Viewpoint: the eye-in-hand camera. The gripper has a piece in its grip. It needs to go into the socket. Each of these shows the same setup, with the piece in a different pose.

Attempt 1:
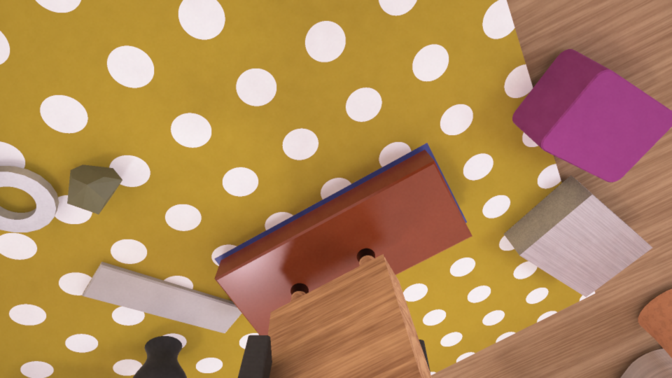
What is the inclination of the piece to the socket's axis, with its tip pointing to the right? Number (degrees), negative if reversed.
0
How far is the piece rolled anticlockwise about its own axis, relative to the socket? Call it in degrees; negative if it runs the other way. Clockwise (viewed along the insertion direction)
0
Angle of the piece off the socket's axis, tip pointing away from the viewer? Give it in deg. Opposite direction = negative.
0
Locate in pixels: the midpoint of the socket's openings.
(332, 273)

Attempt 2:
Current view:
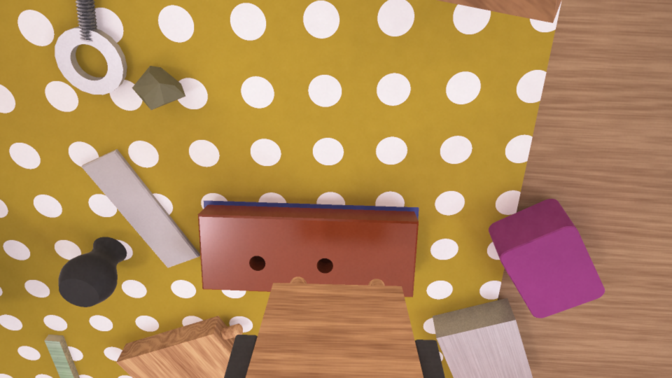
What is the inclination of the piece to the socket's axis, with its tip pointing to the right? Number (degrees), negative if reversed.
-2
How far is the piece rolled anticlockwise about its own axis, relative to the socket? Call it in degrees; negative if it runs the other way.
0
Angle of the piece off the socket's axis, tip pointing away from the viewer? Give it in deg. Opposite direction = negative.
-3
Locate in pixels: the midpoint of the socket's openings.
(291, 264)

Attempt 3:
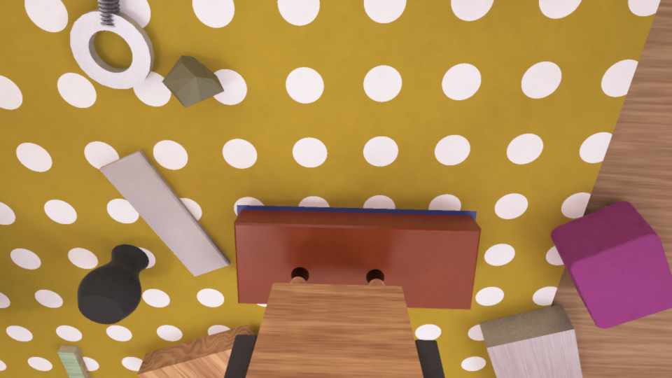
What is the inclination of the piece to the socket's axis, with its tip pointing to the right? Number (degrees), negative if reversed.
0
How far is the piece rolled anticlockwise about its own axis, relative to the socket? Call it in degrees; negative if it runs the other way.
0
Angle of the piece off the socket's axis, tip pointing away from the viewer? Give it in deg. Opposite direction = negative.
0
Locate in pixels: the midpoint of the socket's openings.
(337, 276)

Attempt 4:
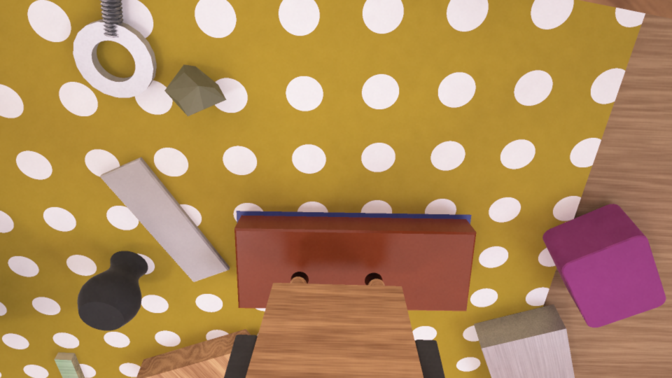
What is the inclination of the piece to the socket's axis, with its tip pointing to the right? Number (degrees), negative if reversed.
1
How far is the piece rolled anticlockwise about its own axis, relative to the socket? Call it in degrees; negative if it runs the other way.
0
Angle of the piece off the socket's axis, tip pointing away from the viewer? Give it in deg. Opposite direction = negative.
0
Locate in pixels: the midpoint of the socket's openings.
(336, 280)

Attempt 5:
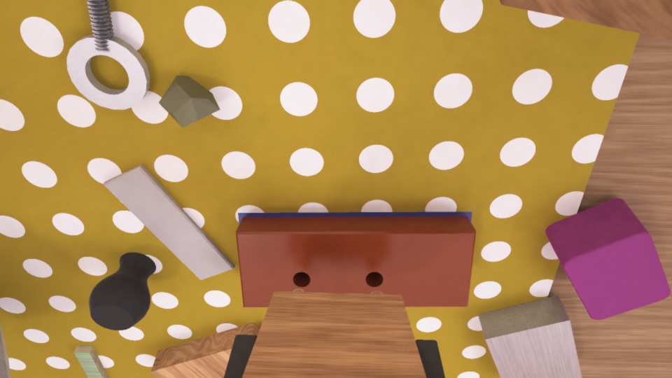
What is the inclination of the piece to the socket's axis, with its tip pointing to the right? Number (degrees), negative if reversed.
0
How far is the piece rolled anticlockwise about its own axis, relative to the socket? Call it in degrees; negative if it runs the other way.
-2
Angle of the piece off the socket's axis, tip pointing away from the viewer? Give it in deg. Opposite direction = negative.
10
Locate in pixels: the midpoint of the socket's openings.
(338, 279)

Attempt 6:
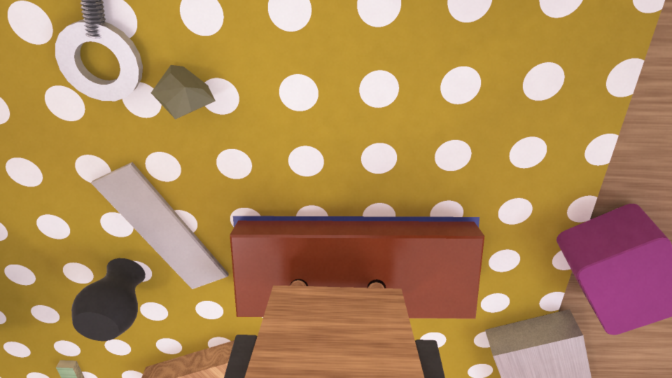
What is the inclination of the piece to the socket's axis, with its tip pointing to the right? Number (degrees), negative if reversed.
0
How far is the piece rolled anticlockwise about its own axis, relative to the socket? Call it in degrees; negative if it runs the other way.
-1
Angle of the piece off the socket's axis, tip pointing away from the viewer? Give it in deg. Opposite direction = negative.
2
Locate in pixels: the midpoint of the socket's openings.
(337, 287)

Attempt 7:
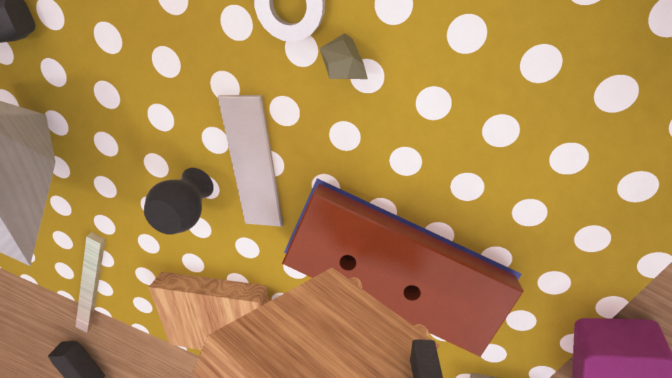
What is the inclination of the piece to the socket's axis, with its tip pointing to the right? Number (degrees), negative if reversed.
21
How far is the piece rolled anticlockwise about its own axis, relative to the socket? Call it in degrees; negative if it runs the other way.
-1
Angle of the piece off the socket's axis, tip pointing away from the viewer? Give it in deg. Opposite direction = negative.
7
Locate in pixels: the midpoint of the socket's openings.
(379, 277)
